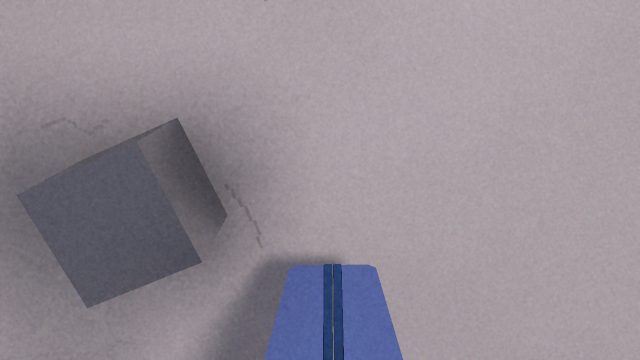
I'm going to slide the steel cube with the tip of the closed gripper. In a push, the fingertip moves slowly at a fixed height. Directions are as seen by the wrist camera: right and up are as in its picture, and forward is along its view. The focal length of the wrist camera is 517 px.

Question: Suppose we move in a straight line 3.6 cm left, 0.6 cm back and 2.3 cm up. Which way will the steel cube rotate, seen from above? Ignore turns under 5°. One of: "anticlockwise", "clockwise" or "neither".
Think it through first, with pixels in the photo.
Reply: The push goes from [332, 273] to [145, 160].
In the photo, it goes mostly left.
The center of mass is at [135, 206]. Projected to the push's height, it's at [131, 210].
The push's line passes above the center of mass.
Pushing left, above the center of mass, turns it counterclockwise.
Answer: anticlockwise

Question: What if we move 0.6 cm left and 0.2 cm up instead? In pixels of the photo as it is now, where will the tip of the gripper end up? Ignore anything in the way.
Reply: [303, 262]

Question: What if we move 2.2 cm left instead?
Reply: [224, 273]
